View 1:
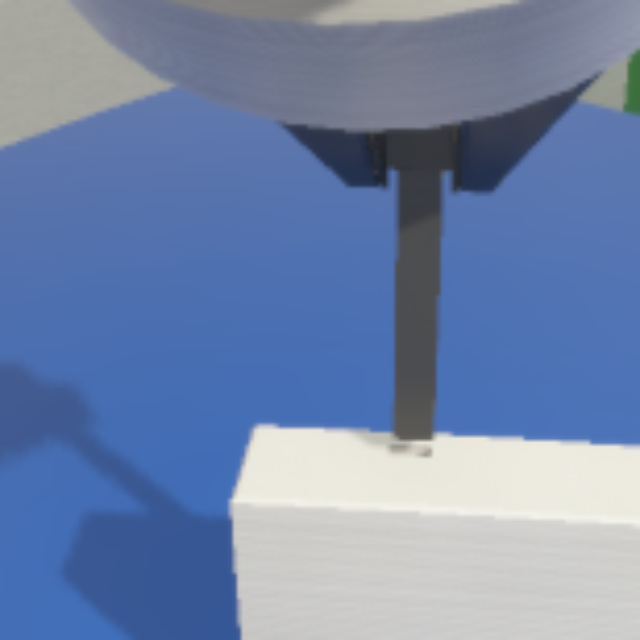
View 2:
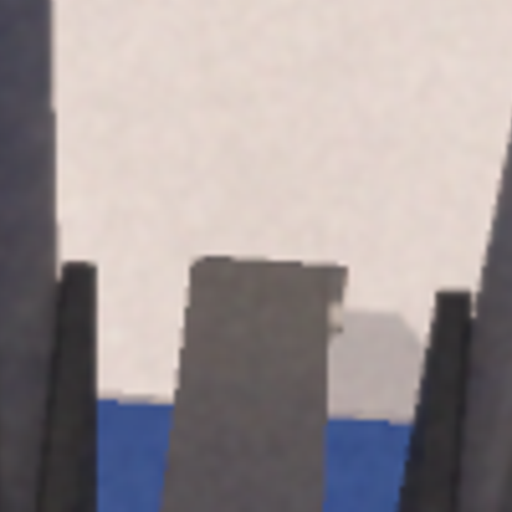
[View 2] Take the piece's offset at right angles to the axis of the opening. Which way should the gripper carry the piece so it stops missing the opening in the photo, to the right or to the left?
It should carry it to the right.

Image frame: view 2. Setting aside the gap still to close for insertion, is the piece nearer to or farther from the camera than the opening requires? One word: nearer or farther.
nearer

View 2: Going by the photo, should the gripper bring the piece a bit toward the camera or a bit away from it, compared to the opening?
A bit away from the camera, 2 mm.

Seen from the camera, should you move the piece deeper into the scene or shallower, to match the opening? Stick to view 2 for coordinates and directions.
Deeper
